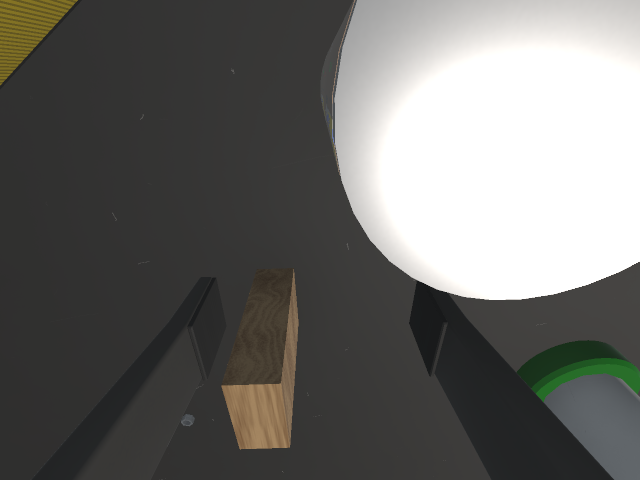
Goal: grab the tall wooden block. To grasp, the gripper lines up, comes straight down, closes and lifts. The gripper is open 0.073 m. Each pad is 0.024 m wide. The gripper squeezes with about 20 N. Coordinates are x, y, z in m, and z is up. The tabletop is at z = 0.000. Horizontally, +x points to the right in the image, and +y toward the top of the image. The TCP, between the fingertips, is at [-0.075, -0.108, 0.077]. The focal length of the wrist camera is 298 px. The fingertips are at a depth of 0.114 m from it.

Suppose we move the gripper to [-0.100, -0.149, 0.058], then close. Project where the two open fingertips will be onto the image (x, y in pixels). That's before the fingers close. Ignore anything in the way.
[195, 342] and [340, 340]

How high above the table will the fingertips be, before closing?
0.058 m

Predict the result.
It's held firmly, and lifts cleanly.
